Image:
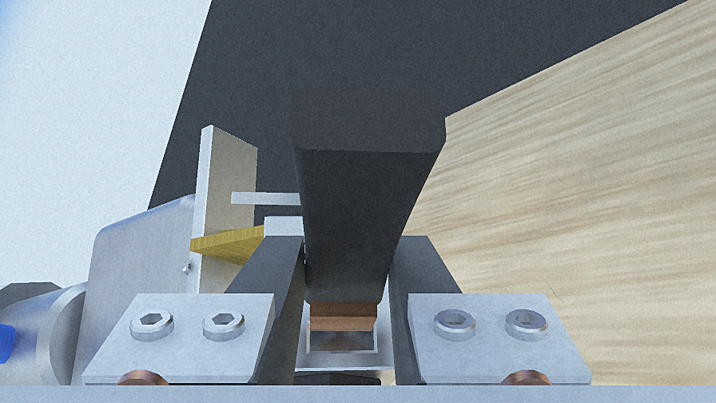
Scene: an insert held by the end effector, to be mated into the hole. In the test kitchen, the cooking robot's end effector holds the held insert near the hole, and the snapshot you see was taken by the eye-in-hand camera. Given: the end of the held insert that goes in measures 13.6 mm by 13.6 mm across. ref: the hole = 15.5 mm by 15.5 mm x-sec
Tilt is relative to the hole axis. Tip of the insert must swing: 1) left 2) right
2
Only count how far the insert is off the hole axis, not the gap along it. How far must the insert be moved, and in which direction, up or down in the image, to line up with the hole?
1.6 mm down
